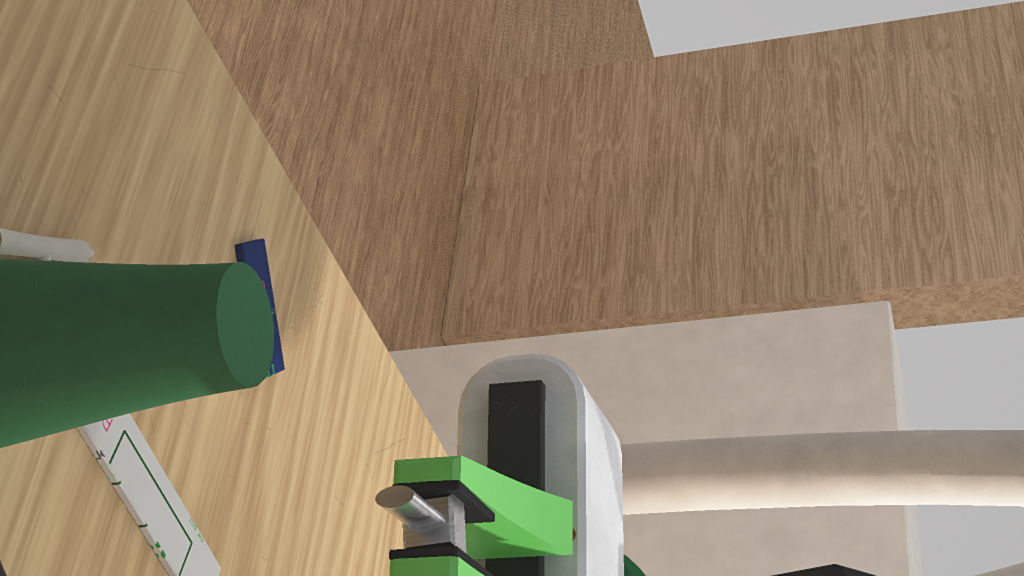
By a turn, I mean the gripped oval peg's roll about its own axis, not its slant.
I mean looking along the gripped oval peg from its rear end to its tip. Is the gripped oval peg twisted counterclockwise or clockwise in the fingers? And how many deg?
5° clockwise
